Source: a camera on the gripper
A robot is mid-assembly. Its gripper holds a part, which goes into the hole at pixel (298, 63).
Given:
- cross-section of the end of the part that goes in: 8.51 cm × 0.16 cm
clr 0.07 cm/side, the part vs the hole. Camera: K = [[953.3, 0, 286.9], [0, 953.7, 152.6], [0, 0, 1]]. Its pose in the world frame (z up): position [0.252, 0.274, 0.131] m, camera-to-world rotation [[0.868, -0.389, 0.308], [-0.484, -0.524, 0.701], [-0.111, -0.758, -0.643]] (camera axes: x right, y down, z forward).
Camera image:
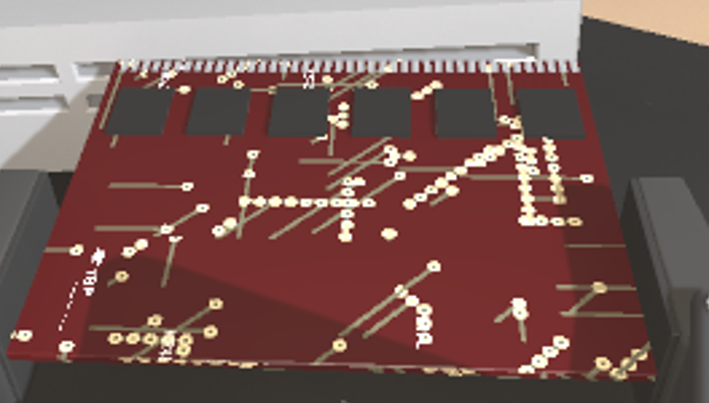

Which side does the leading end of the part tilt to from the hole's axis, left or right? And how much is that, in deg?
0 degrees
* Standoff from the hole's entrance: 1 mm
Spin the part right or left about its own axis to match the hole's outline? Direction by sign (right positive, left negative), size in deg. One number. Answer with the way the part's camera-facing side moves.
-3
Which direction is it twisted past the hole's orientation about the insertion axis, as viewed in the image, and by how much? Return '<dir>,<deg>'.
clockwise,3
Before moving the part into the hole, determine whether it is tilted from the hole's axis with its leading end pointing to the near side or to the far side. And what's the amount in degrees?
0 degrees
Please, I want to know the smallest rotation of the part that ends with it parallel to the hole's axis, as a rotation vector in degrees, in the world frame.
[0, 0, 0]
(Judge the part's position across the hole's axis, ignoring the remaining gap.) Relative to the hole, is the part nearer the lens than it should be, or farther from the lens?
Nearer
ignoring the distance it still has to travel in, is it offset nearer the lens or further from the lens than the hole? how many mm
nearer the lens, 2 mm
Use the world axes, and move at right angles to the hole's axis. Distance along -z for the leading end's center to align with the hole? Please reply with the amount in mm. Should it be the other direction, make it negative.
0
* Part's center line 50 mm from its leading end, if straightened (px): (327, 262)
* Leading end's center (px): (342, 62)
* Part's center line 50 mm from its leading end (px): (327, 262)
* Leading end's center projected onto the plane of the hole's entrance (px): (342, 59)
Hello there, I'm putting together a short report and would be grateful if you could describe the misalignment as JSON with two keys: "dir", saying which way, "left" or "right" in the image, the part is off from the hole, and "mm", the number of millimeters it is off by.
{"dir": "right", "mm": 8}
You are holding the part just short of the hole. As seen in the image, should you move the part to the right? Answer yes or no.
No
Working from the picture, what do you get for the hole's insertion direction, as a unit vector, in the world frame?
[0.56, 0.83, 0.00]
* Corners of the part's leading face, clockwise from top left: (127, 59), (567, 59), (566, 66), (128, 66)
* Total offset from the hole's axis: 8 mm
